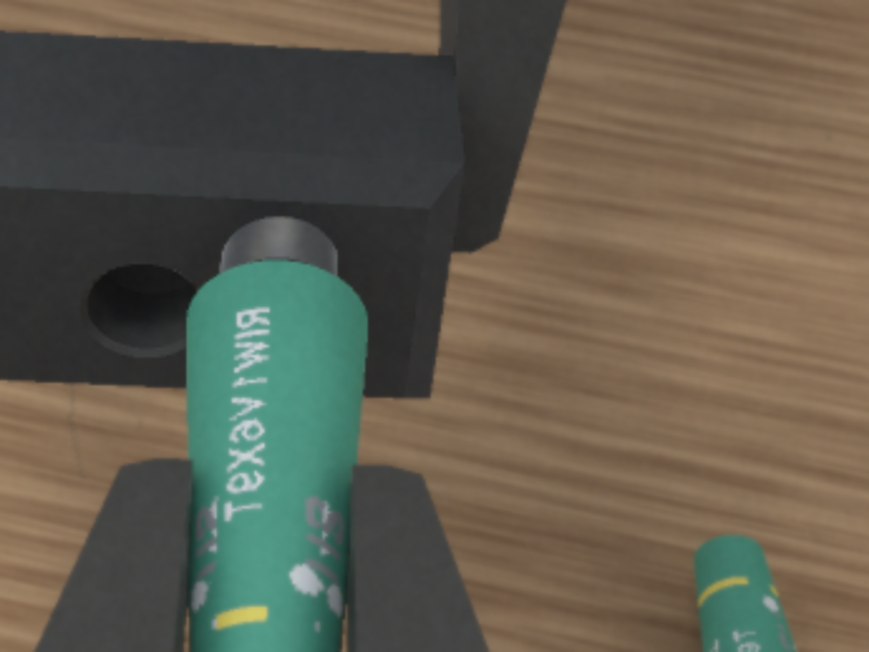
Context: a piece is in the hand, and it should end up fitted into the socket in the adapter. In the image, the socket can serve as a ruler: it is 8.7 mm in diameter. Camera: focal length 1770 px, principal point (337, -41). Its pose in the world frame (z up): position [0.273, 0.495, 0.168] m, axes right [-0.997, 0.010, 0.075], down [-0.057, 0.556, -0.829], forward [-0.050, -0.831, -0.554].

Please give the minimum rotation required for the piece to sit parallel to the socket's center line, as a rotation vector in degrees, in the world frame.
[3, 0, 0]
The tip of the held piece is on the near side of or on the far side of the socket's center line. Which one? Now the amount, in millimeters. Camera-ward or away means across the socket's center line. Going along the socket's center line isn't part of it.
8.4 mm to the near side
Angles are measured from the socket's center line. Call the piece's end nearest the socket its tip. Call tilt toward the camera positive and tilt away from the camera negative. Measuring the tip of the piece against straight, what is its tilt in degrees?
+3.1°
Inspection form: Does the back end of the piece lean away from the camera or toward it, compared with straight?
The back end leans 3.1° away from the camera.
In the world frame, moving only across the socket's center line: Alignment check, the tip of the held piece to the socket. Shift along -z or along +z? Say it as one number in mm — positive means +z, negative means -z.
-8.2
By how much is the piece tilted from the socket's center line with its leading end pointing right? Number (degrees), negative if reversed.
0.4
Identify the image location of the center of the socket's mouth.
(143, 311)
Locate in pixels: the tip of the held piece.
(279, 257)
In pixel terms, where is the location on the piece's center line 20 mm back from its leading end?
(271, 483)
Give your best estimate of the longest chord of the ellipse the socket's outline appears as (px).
115
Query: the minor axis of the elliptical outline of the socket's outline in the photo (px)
84
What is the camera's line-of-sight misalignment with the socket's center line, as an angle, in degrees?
43.7
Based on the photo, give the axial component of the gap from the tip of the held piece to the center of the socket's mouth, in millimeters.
2.4
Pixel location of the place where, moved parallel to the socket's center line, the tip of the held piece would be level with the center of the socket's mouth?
(280, 235)
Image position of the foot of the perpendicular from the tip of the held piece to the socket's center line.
(141, 333)
